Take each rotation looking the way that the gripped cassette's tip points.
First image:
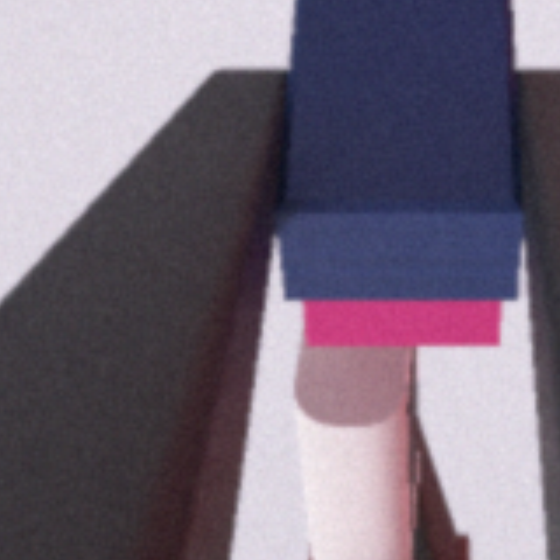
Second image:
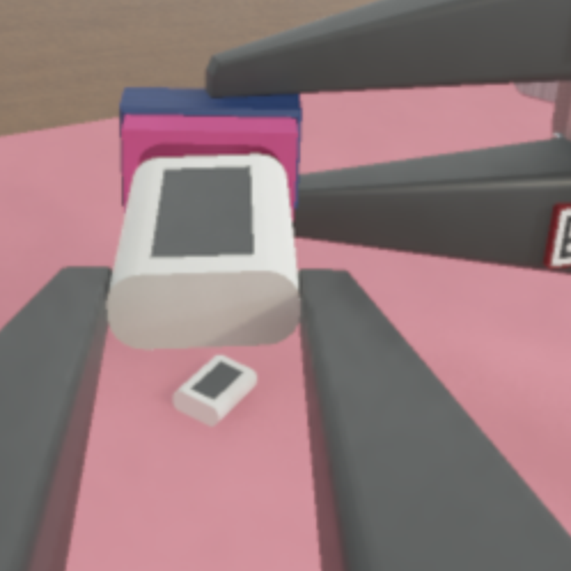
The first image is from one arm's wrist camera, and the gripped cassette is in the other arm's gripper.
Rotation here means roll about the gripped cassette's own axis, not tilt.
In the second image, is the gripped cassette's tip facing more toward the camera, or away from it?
away
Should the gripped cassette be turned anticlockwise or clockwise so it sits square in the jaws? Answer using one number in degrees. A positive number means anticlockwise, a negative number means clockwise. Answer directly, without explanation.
-2.9
